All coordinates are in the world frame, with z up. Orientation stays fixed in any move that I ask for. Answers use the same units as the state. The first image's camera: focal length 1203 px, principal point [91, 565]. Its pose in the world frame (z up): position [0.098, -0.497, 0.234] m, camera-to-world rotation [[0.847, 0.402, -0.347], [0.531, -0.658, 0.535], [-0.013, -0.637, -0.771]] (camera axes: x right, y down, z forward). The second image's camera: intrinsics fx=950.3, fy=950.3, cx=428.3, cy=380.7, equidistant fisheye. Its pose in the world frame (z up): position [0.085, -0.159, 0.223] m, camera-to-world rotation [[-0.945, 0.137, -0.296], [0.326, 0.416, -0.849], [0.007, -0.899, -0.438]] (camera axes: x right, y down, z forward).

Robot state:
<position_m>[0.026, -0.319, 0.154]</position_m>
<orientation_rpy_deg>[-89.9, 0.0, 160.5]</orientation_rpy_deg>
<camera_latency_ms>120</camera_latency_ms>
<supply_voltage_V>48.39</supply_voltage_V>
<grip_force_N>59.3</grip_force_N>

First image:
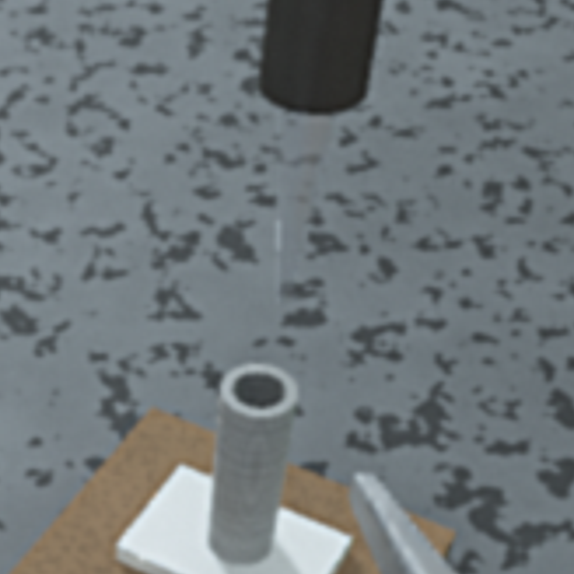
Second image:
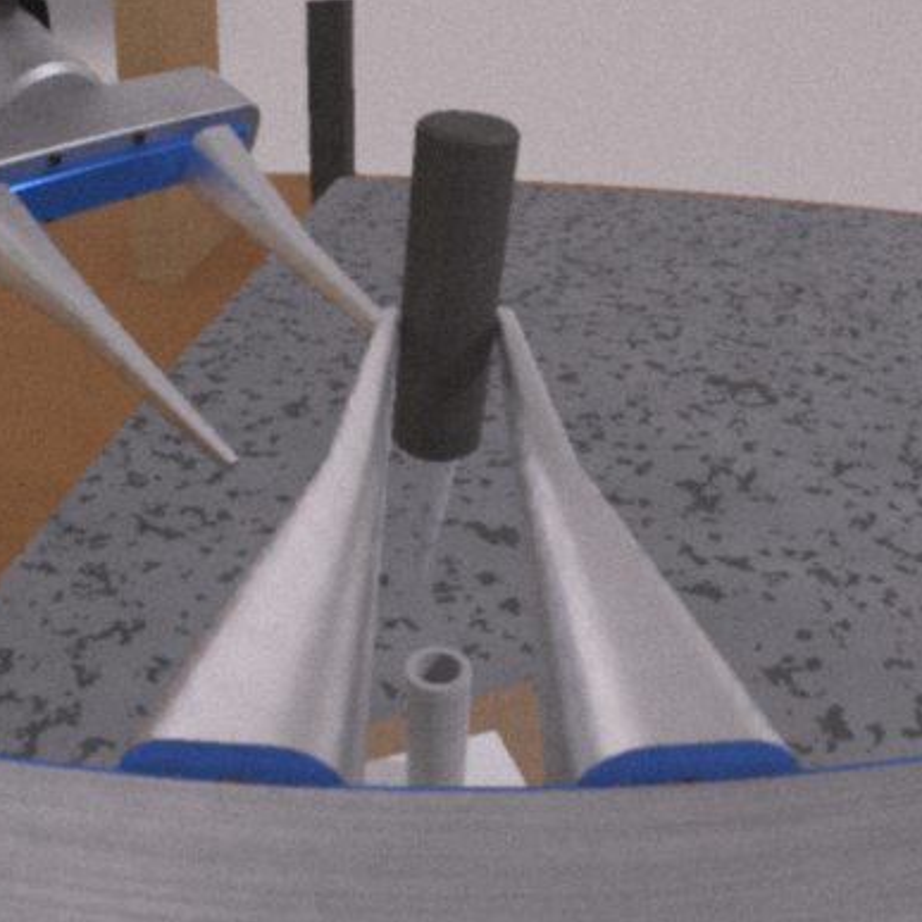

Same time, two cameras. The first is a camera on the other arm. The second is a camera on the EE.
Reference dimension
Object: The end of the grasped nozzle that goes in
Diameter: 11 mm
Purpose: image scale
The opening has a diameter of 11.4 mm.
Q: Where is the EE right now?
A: [0.026, -0.319, 0.154]
